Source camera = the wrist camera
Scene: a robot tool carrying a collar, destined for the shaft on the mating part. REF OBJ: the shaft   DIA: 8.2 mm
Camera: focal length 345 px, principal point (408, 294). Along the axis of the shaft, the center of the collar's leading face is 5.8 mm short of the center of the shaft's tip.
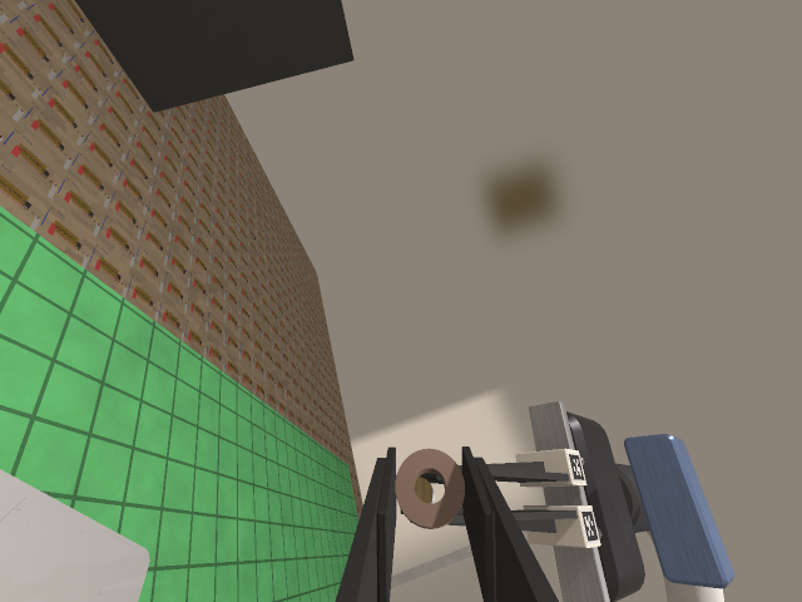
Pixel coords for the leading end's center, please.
(429, 489)
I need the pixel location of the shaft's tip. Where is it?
(419, 492)
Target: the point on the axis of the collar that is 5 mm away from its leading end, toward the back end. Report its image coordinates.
(429, 485)
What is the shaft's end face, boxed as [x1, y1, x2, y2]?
[405, 477, 432, 508]
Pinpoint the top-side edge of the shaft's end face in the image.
(419, 477)
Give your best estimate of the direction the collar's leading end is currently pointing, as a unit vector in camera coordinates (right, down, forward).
[0.02, 0.62, 0.78]
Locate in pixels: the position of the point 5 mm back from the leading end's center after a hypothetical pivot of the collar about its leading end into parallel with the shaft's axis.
(430, 488)
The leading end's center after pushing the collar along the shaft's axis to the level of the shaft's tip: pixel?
(428, 489)
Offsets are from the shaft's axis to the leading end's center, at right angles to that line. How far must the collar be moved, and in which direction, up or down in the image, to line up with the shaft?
1 mm down
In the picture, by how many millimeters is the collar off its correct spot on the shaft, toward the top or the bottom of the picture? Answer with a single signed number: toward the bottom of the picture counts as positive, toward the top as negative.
-1 mm
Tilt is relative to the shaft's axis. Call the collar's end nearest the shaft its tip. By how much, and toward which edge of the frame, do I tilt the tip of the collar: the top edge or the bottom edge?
8° toward the top edge
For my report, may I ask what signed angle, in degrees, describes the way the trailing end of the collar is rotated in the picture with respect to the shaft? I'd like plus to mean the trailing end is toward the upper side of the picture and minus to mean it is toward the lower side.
+8°
